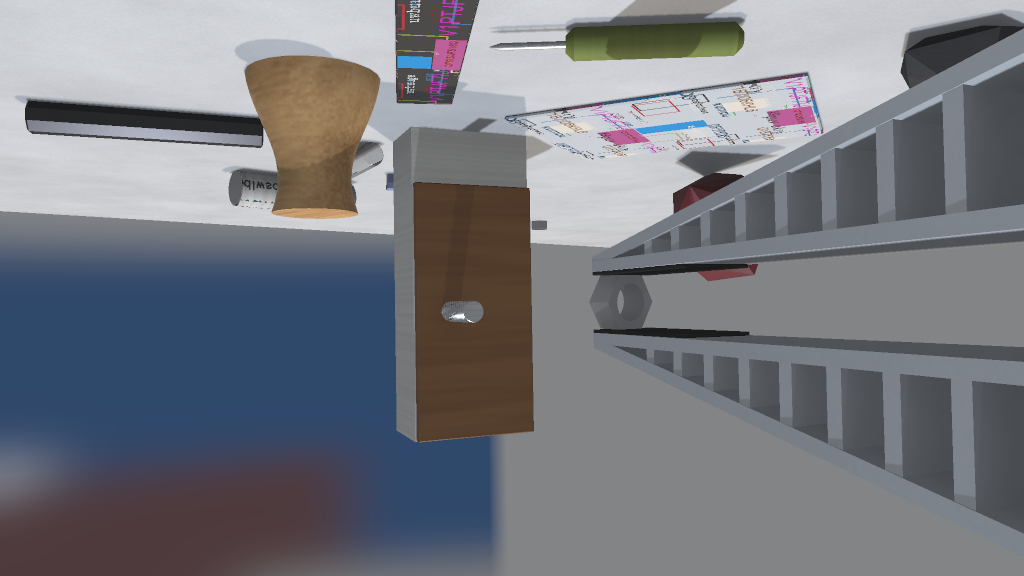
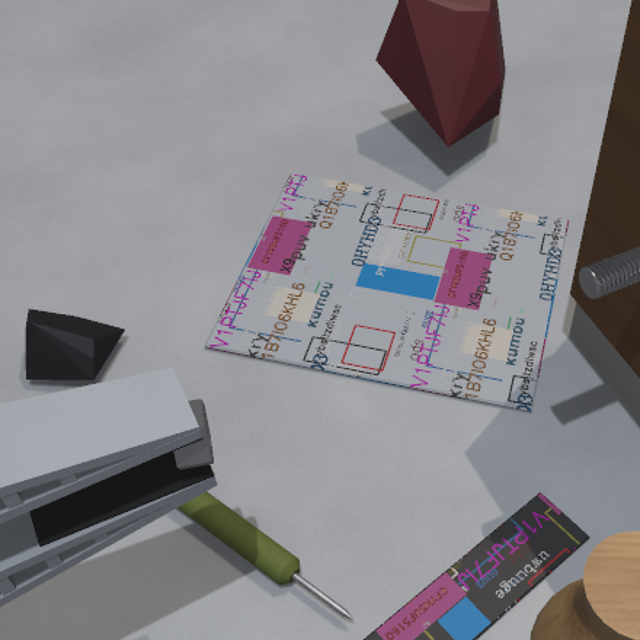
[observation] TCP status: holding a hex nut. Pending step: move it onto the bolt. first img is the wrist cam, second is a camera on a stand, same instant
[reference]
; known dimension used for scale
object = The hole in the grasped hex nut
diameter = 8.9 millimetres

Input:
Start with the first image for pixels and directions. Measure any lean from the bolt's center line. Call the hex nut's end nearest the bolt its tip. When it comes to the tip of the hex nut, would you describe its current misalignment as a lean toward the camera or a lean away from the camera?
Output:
Toward
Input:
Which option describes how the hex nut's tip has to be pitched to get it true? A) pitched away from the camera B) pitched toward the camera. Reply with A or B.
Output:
A
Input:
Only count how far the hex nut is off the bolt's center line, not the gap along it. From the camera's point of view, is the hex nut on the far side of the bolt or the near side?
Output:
The far side
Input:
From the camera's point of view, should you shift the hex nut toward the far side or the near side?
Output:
The near side
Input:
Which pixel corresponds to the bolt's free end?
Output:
(473, 311)
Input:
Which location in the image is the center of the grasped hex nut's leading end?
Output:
(610, 301)
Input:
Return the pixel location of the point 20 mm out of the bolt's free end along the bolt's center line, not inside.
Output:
(494, 311)
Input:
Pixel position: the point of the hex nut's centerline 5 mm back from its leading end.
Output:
(625, 302)
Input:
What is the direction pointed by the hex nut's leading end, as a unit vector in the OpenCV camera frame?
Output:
[-0.59, 0.00, 0.81]
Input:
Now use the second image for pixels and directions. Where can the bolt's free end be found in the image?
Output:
(587, 283)
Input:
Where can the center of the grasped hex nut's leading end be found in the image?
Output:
(208, 431)
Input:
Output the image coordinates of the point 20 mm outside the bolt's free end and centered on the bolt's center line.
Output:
(513, 312)
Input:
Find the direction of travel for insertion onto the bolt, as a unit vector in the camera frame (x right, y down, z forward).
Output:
[0.89, -0.35, 0.30]
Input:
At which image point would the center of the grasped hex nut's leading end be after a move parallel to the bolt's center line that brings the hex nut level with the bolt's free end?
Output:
(581, 285)
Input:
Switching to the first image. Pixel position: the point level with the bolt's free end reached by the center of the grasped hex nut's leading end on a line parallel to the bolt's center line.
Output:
(479, 304)
